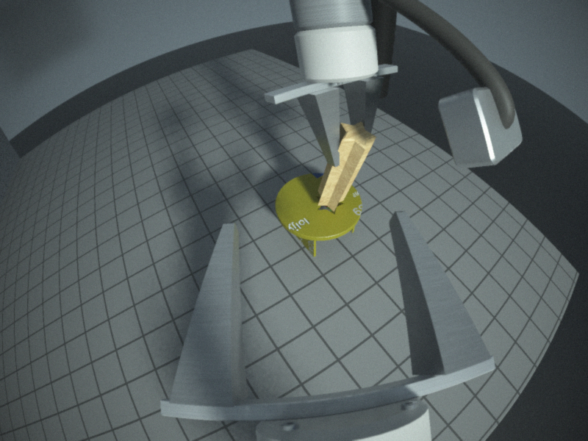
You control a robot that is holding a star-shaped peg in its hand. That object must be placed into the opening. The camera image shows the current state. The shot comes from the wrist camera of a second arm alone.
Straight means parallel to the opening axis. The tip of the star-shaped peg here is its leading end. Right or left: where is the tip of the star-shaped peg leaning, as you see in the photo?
left
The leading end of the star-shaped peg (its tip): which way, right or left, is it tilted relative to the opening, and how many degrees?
Left, 10°
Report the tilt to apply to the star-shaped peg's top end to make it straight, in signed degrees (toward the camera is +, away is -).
-14°
